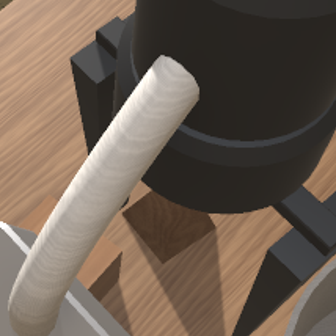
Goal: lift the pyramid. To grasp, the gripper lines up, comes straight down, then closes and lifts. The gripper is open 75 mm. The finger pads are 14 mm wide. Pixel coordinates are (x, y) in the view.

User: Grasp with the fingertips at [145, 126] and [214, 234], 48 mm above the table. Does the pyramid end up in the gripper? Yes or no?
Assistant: Yes
